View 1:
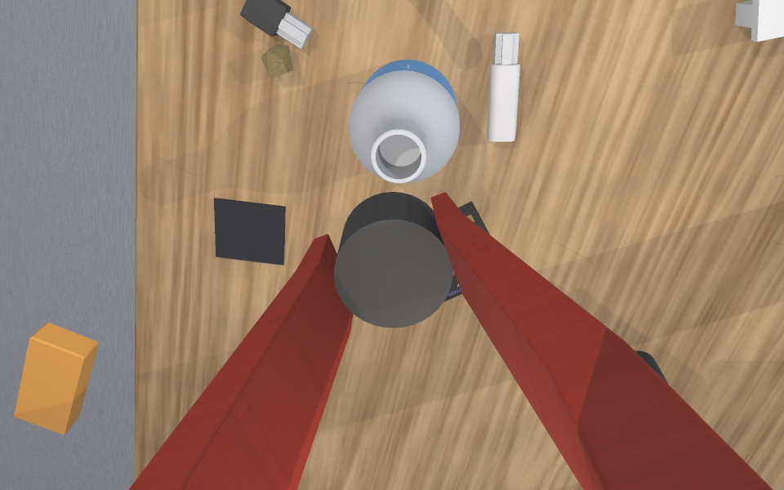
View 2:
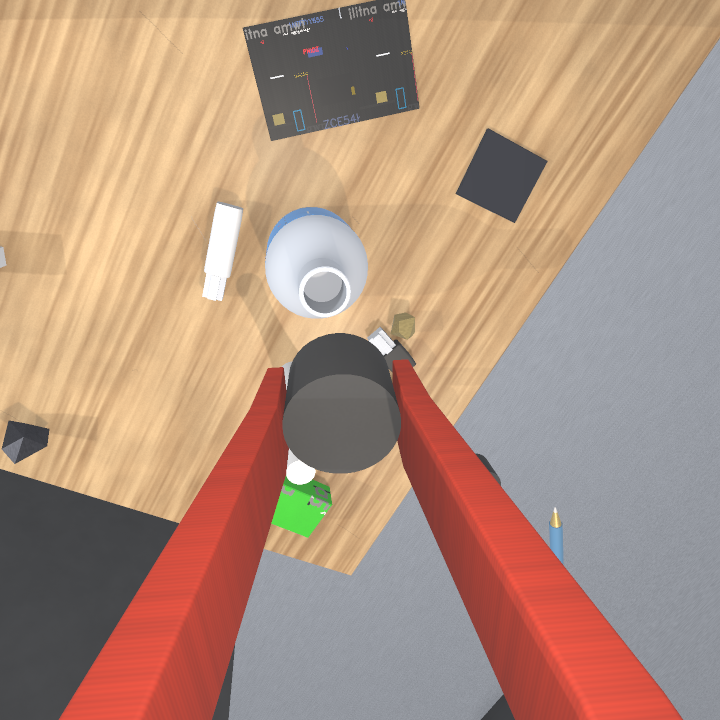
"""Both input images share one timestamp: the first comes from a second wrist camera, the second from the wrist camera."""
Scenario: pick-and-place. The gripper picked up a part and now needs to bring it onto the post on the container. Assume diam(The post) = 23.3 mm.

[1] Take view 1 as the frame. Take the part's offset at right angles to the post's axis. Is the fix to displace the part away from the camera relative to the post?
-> Yes
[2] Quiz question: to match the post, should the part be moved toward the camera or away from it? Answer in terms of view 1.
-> Away from it
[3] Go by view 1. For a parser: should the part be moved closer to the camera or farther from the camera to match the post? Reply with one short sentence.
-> It should be moved farther from the camera.
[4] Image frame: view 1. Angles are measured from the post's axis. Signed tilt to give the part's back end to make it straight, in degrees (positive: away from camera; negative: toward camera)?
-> +5.0°
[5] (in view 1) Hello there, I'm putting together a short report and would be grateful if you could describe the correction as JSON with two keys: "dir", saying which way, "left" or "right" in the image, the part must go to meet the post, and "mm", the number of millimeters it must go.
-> {"dir": "left", "mm": 2.9}
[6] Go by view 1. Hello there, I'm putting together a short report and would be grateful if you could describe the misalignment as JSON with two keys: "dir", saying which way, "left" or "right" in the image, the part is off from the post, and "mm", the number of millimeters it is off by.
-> {"dir": "right", "mm": 2.9}
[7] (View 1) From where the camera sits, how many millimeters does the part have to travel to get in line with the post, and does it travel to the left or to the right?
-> 2.9 mm, to the left
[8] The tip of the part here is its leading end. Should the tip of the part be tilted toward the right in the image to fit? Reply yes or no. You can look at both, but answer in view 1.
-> yes
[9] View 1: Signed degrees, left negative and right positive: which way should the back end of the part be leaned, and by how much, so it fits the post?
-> -3.0°
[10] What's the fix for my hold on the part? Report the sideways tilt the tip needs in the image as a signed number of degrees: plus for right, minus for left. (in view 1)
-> 3.0°
